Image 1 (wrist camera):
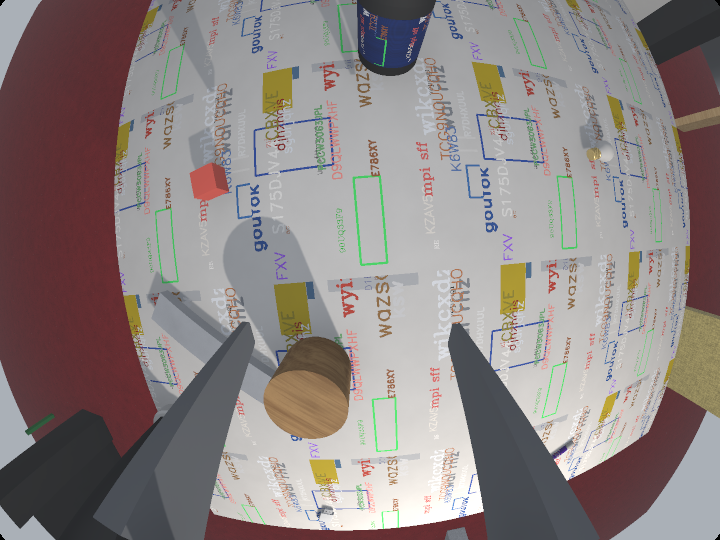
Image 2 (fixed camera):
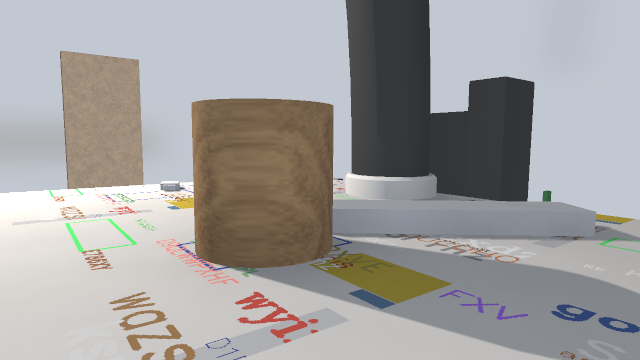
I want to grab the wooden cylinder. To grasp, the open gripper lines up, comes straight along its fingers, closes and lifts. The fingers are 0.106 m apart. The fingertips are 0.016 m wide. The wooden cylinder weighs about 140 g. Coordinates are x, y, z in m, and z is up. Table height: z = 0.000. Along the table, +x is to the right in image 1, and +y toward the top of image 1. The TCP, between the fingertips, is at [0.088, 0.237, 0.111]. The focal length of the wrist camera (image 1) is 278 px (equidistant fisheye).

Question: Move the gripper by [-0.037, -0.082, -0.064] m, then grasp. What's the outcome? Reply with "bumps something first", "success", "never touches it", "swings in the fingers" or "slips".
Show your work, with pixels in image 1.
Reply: Open fingertips: [251, 392] and [373, 399]
Their height above the table: 0.048 m
Way in: clear.
The fingers overlap it by 0.026 m from their tips.
Width at the pads: 0.066 m
Once gripped, the pads press on it head-on.
Weight: about 140 g
Center of mass: [312, 385]
The pads can hold that.
Answer: success
